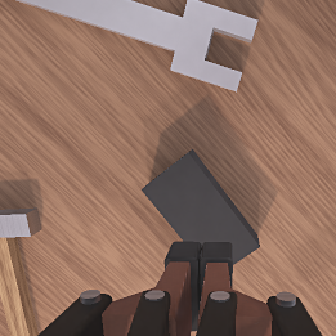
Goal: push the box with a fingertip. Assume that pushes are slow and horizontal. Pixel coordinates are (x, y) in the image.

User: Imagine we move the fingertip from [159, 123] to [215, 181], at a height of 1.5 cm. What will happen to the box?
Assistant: It slides, and turns clockwise by about 30° (seen from above).
